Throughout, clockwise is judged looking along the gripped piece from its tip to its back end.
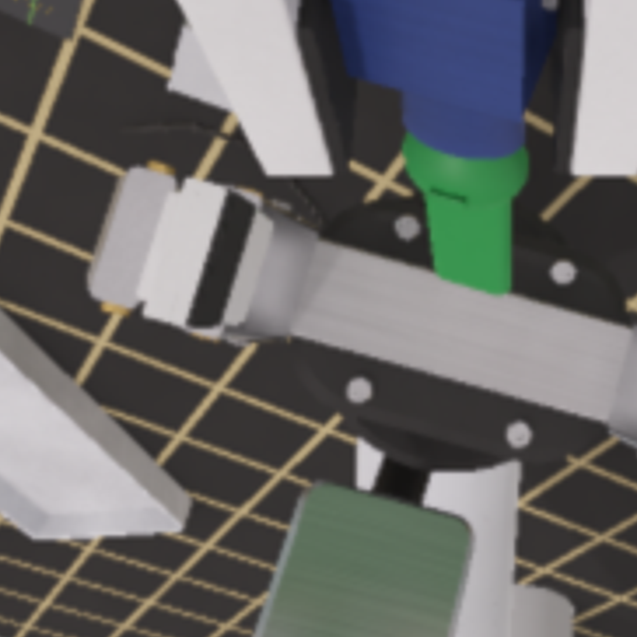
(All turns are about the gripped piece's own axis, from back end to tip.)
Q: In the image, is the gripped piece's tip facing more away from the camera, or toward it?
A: Away
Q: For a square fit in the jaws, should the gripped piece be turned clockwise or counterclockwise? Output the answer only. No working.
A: Clockwise
